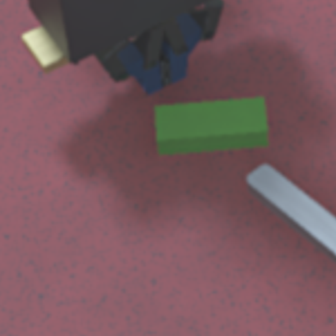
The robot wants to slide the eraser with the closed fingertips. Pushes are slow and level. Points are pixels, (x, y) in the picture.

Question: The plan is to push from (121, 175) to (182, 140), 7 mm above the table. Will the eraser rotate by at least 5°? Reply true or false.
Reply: true
